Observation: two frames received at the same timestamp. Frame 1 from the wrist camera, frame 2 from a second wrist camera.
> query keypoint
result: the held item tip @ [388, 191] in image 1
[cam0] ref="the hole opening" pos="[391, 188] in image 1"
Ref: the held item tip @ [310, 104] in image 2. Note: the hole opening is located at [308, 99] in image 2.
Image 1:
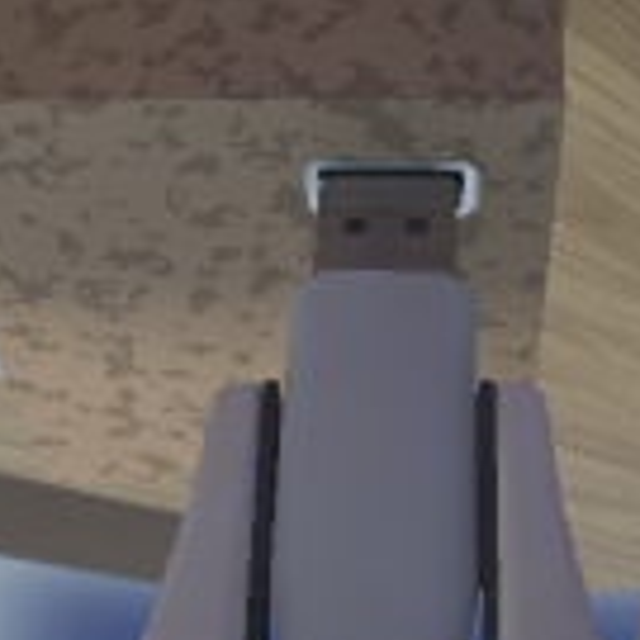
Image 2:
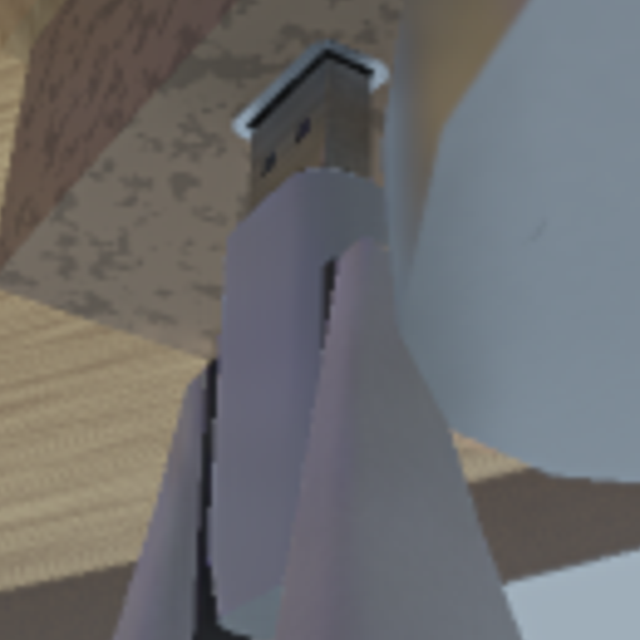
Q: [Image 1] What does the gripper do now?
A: It's lined up and straight, so guide it straight in.
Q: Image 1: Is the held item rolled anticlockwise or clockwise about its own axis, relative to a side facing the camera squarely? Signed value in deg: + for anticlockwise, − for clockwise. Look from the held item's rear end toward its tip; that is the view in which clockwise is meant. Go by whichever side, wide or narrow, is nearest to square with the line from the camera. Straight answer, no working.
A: 3
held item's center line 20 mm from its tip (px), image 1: [381, 382]
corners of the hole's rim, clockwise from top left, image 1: [317, 167], [464, 169], [462, 208], [321, 206]
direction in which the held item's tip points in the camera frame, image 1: [0.01, -0.84, 0.55]
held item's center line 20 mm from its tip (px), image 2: [304, 303]
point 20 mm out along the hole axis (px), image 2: [301, 299]
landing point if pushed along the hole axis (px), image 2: [310, 102]
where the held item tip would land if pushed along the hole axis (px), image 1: [388, 190]
